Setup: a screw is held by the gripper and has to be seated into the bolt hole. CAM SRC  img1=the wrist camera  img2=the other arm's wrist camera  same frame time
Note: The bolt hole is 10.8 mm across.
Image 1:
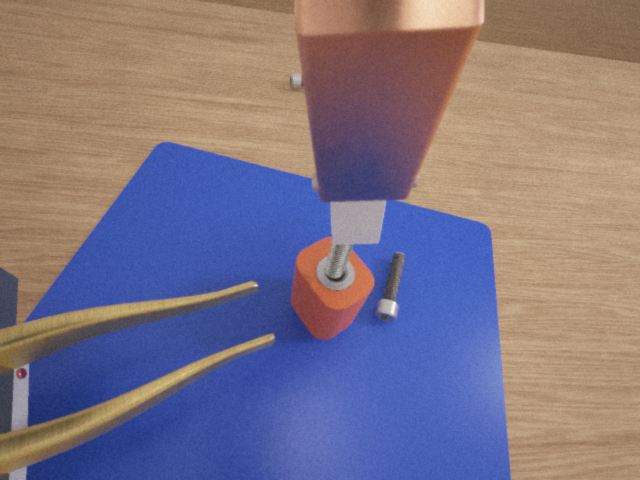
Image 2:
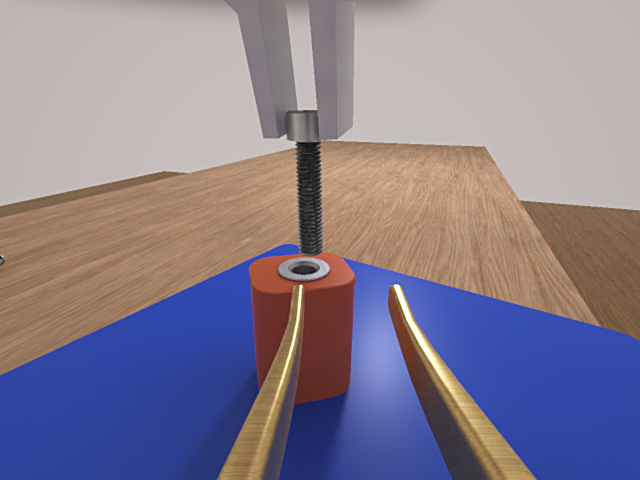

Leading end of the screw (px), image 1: (333, 270)
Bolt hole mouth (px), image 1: (335, 271)
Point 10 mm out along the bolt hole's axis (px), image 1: (338, 263)
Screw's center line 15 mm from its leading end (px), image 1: (338, 255)
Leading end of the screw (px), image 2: (310, 251)
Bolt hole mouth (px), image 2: (304, 267)
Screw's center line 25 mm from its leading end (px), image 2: (309, 190)
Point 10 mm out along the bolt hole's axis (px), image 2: (303, 245)
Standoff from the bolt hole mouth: 0.89 cm
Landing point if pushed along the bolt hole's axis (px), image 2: (310, 271)
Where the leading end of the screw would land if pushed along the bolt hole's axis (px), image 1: (331, 278)
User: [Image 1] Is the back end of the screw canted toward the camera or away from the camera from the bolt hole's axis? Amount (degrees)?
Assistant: 1 degree away
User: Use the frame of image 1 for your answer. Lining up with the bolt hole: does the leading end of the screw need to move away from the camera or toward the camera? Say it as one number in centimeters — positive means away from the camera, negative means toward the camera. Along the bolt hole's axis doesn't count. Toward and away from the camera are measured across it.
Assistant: +0.49
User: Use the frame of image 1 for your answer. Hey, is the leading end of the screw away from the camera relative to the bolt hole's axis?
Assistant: No
